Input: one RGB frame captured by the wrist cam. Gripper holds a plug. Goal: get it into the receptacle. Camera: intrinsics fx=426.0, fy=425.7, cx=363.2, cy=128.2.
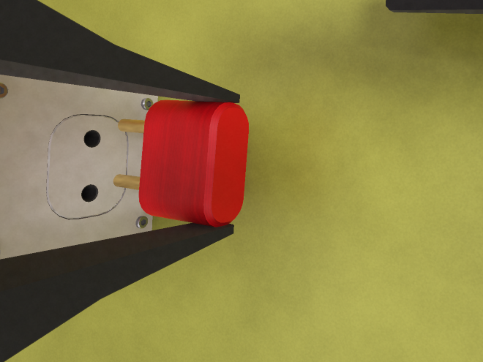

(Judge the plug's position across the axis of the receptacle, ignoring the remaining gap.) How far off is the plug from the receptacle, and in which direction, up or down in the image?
5 mm up

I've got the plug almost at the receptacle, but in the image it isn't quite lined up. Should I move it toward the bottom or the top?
bottom

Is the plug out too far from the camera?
Yes

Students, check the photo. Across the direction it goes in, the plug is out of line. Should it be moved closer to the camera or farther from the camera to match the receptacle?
Closer

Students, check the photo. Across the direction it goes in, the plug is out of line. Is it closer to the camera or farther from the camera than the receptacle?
Farther
